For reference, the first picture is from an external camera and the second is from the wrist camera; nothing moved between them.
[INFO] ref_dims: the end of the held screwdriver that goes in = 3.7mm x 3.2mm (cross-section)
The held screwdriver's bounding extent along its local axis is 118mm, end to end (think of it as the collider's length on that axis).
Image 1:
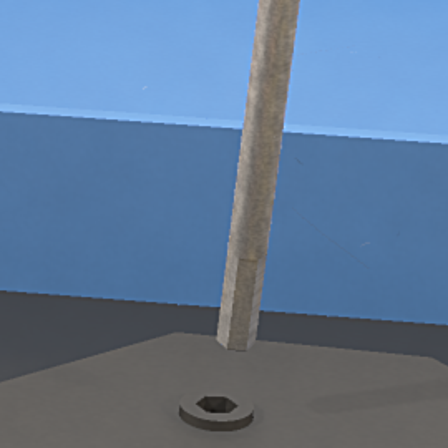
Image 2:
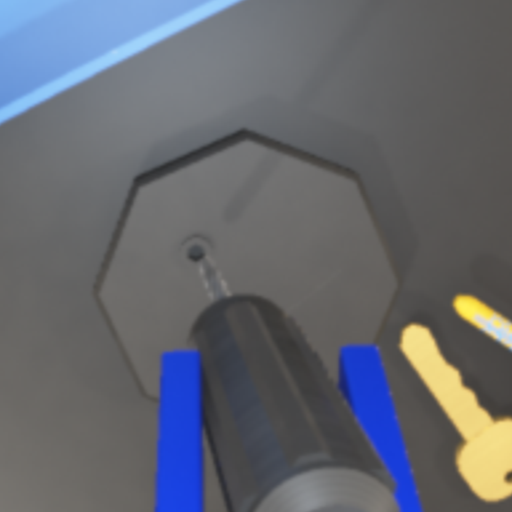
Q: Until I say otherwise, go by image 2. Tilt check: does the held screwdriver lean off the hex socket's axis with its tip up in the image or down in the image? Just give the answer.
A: Up
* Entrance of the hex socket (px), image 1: (216, 404)
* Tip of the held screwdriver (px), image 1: (235, 343)
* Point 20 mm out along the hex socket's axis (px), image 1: (230, 212)
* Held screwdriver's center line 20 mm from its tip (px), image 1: (259, 154)
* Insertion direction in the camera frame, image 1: [-0.03, 0.94, 0.35]
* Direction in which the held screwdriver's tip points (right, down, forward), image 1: [-0.07, 0.90, 0.43]
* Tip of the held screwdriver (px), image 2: (206, 263)
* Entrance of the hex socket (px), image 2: (196, 253)
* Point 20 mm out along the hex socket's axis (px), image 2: (199, 273)
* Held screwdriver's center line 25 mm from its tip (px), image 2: (221, 299)
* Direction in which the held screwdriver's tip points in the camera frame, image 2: [-0.12, -0.21, 0.97]
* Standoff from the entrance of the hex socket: 7.3 mm
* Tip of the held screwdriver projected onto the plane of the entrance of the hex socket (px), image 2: (205, 256)
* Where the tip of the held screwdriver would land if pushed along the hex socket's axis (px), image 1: (230, 412)
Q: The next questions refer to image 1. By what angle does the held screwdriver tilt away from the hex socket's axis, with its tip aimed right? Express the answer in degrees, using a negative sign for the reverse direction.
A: -3
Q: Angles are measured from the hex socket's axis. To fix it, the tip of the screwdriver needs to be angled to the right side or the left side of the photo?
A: It needs to be angled to the right side.
